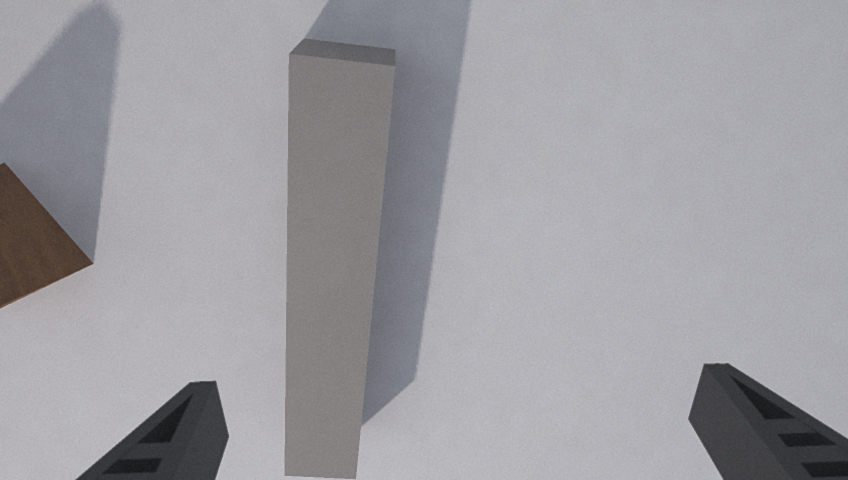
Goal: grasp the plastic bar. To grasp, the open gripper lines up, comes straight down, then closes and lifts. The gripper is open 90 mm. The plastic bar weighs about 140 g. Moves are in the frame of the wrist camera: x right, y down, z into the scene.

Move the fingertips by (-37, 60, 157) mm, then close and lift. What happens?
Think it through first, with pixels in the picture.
Open fingertips: (263, 437) and (456, 430)
Their height above the table: 8 mm
Way in: clear.
The fingers overlap it by 22 mm from their tips.
Width at the pads: 30 mm
Once gripped, the pads press on it head-on.
Weight: about 140 g
Center of mass: (333, 288), 86 mm horizontally from the middle of where it's gripped
The pads can hold that.
Answer: It's held firmly, and lifts cleanly.
